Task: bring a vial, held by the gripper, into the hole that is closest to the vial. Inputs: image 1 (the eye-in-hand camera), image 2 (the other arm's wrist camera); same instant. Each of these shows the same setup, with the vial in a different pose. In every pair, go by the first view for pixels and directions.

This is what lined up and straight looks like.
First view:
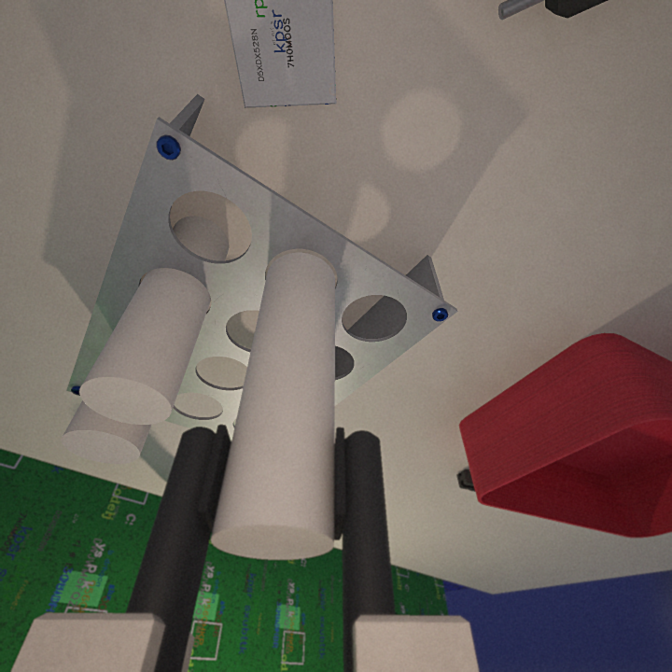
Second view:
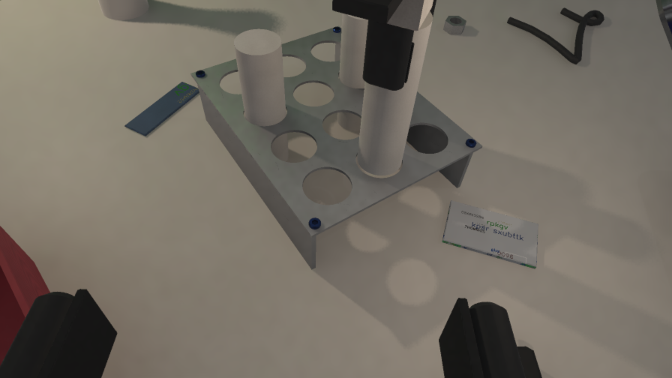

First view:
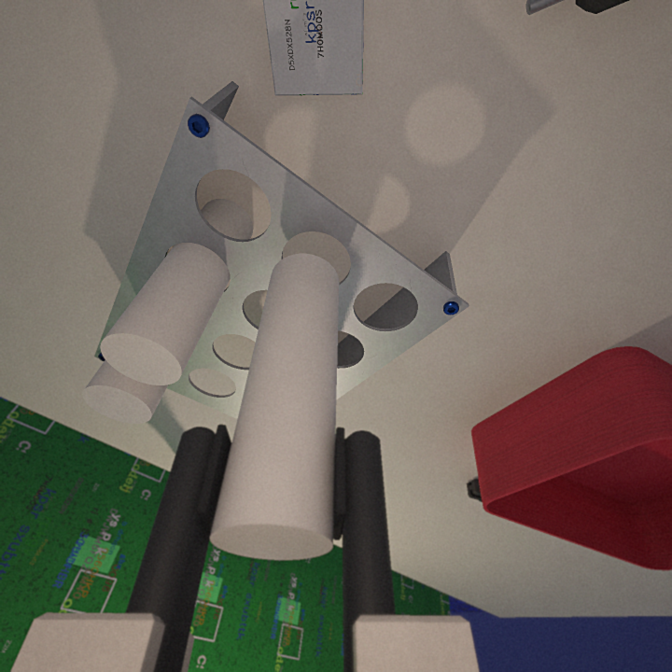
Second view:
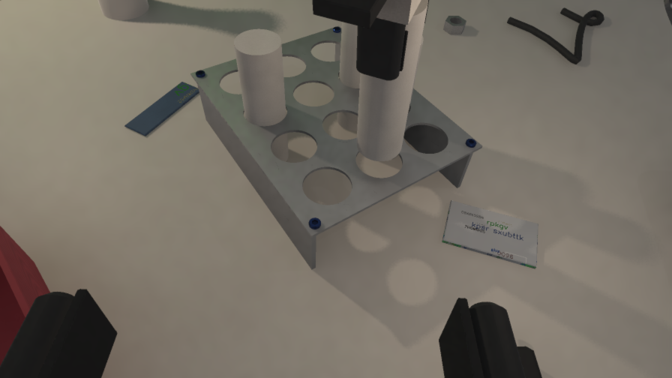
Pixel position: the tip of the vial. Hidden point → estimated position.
(305, 281)

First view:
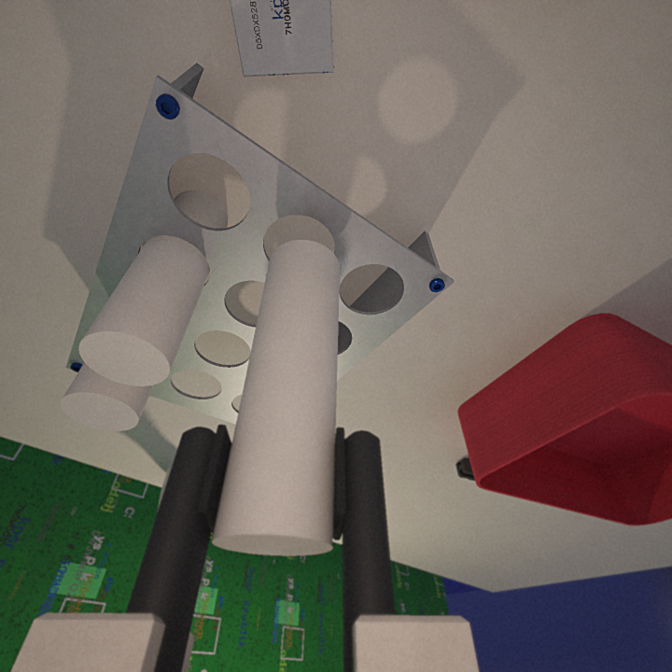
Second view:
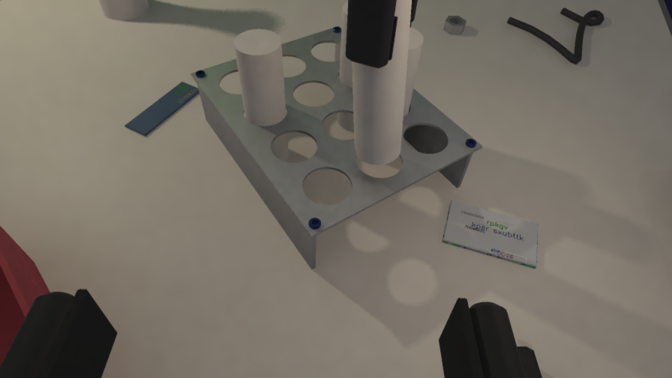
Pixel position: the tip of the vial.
(304, 266)

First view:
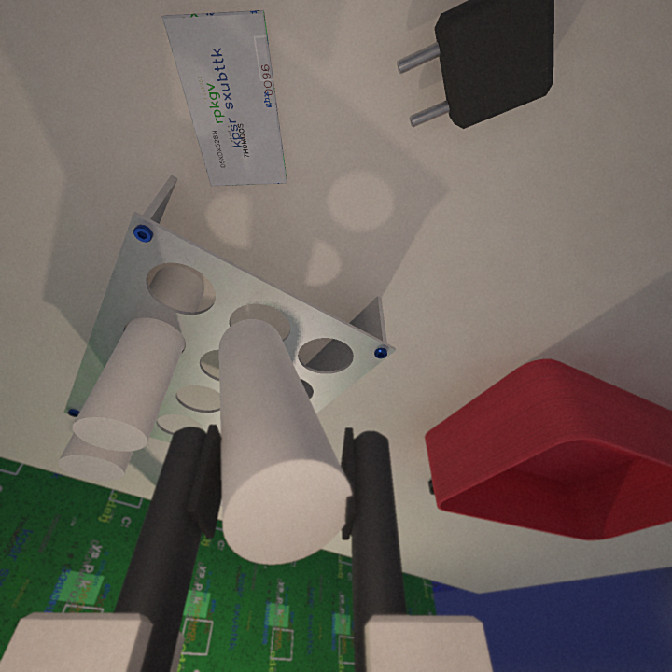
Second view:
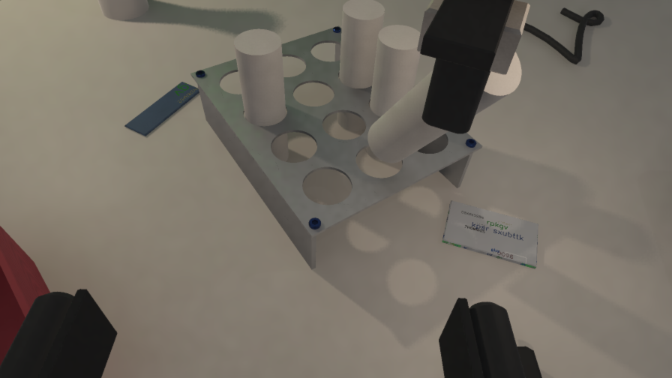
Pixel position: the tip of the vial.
(251, 348)
